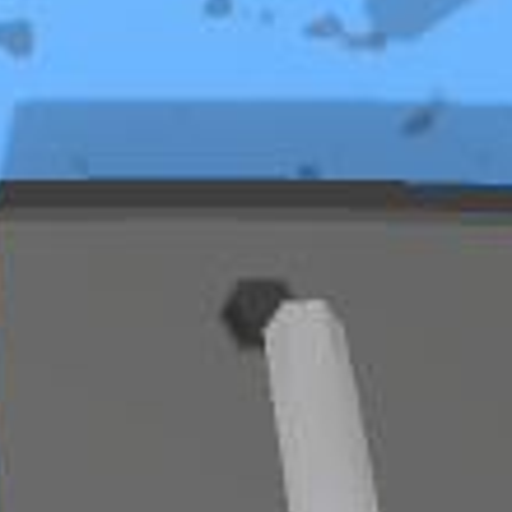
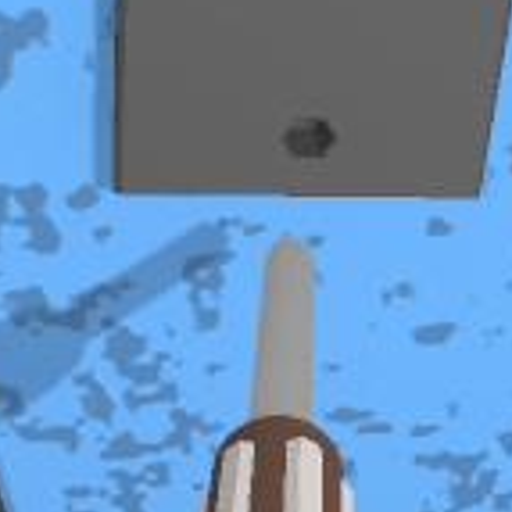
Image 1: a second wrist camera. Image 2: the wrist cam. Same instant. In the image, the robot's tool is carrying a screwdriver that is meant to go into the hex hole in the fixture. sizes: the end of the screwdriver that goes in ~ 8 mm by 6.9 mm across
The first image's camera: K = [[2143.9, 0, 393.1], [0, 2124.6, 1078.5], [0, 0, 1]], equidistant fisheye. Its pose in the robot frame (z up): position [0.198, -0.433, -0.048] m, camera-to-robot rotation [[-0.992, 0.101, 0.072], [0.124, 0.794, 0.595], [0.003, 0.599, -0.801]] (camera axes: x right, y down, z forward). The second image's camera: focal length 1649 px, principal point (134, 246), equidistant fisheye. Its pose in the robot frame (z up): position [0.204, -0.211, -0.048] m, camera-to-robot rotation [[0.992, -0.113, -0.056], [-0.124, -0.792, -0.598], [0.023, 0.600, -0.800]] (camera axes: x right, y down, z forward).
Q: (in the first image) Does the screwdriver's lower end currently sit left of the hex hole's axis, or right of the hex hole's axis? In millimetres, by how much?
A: Right, 4.4 mm
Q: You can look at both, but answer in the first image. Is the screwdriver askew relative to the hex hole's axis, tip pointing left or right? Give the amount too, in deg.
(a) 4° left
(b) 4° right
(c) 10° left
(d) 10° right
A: c
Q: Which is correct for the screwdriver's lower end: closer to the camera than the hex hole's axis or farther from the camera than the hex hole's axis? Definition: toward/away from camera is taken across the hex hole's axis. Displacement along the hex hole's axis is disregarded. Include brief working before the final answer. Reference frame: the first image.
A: The first image: tip at (302, 325), hex hole at (262, 315)
The second image: tip at (289, 258), hex hole at (309, 140)
Let g be the gap along the axis, d the offset away from the first image's camera, and s the offset to the right in the first image
s ≈ 4.4 mm
In the first image it looks 0.3 mm out along the axis: 0.28 g + 0.96 d - 0.03 s = 0.3
In the second image it looks 17.9 mm out along the axis: 0.56 g - 0.77 d - 0.32 s = 17.9
Solving: g = 25.1 mm, d = -6.9 mm
So: Closer
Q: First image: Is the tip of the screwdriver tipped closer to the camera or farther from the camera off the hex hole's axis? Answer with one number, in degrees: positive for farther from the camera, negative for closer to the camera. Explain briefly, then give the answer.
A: Tip at (302, 325)
20 mm back along its center line: (323, 450)
If it were straight, that would be at (295, 386)
The difference has a component of 63.7 px farther from the camera
At about 10.03 px/mm, that's 63.7 / 10.03 = 6.4 mm
Its tail end leans asin(6.4 / 20) = 19° that way, so its tip points closer to the camera
So: -19
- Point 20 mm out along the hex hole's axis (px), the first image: (251, 368)
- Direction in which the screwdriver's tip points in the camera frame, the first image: [-0.13, -0.83, 0.54]
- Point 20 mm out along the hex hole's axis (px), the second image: (322, 209)
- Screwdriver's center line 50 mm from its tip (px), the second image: (283, 370)
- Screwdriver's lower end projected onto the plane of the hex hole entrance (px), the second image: (275, 170)
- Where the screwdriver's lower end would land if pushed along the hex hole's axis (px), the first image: (310, 263)
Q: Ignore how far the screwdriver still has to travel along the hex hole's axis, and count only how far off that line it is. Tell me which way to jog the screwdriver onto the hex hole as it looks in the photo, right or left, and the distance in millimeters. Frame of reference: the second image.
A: Right, 6.6 millimeters
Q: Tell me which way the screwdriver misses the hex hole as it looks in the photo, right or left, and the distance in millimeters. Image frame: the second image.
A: Left, 6.6 millimeters
